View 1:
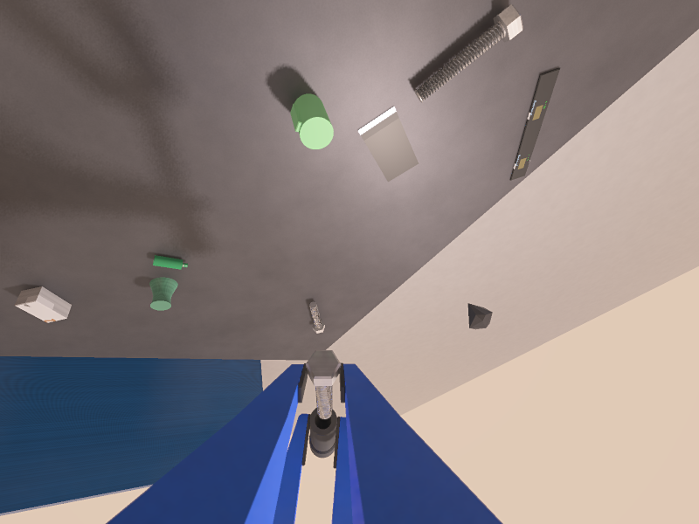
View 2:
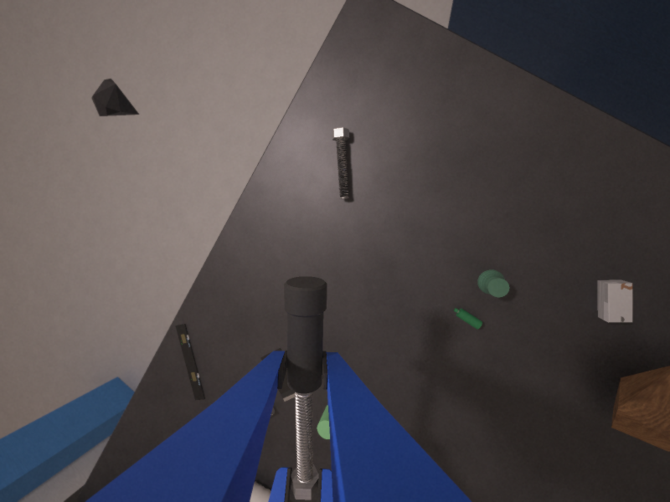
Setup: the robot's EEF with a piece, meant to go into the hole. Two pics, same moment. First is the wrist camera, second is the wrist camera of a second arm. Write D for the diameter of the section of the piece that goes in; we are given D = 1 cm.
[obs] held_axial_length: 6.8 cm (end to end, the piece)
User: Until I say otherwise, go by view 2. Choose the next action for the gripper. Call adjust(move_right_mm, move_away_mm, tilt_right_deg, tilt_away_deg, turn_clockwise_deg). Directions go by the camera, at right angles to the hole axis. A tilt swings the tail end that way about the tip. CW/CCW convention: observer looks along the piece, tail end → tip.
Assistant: adjust(0.5, -3.1, -1, -1, 0)
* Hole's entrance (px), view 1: (323, 419)
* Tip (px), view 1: (324, 411)
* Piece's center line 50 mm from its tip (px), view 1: (323, 378)
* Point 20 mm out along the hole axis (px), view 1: (323, 409)
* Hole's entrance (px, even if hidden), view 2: (304, 382)
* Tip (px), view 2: (303, 390)
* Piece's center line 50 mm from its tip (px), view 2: (304, 463)
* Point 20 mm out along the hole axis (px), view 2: (304, 414)
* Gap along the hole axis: 7 mm
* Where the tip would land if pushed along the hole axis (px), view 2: (303, 378)
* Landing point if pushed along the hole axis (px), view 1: (324, 415)

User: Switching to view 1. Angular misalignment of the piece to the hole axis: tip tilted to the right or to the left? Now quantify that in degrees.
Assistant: Right, 1°
